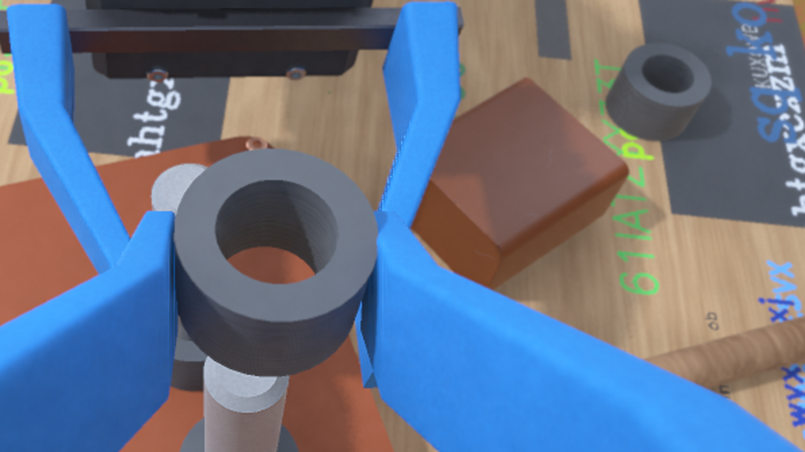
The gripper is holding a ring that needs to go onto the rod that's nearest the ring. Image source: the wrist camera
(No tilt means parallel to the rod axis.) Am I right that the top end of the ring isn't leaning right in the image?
No
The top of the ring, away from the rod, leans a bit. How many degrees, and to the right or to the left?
2° to the right
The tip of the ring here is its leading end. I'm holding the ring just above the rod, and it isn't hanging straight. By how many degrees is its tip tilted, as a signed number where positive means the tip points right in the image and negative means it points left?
-2°
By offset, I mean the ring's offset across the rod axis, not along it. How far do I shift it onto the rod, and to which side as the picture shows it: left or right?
2.0 mm to the left
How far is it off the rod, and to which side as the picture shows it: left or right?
2.0 mm to the right
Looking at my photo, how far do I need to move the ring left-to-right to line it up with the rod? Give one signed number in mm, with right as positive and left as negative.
-2.0 mm
